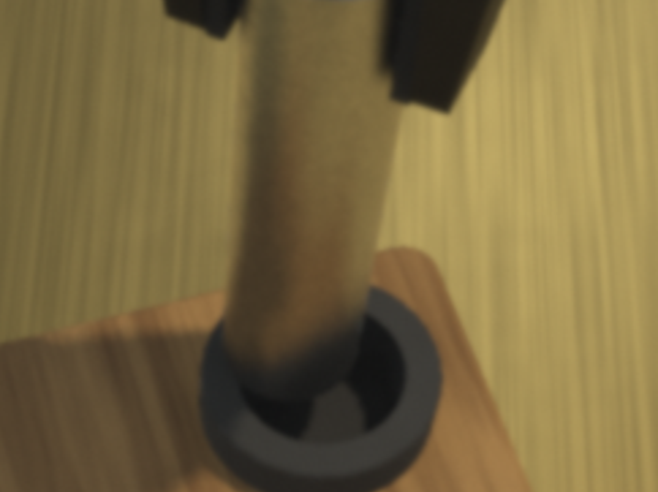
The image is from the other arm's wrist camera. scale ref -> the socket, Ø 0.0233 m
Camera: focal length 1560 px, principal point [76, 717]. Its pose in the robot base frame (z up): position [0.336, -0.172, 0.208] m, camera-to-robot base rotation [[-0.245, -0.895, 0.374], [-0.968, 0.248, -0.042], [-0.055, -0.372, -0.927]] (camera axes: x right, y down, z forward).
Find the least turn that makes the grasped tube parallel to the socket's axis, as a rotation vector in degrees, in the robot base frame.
[0, 0, 0]

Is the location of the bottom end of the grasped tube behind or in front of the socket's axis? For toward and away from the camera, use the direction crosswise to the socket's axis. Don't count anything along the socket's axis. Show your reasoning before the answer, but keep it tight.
Leading end at [289, 343], socket at [321, 371]
Gap along the axis ≈ 1.2 mm
Pushed straight in, it lands at [288, 349]
Its miss has a component of 18.6 px away from the viewer
Scale that way ≈ 6.11 px/mm
Offset = 18.6 / 6.11 = 3.0 mm
Answer: Behind

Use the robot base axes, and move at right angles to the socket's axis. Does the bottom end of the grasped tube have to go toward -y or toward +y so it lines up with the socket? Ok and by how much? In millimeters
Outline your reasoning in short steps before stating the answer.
Move to the right ≈ 4.8 mm, along [-0.41, -0.91, 0.00]
Move away from the viewer ≈ -3.0 mm, along [0.91, -0.41, 0.00]
y: 4.8 × -0.91 + -3.0 × -0.41 = -3.1 mm
Answer: 3.1 mm -y

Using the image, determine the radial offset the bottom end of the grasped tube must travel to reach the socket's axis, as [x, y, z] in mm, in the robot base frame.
[-4.7, -3.2, 0.0]

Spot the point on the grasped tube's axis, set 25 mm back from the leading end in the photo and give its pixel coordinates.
[304, 223]

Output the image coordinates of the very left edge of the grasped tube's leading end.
[222, 336]

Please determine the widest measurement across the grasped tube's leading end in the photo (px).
135

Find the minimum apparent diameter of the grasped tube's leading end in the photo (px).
112

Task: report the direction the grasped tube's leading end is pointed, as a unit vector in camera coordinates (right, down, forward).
[0.05, 0.37, 0.93]

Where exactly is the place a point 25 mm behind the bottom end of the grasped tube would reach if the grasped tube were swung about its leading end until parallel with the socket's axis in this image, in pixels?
[304, 223]

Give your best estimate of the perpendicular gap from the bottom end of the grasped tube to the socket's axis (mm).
5.7
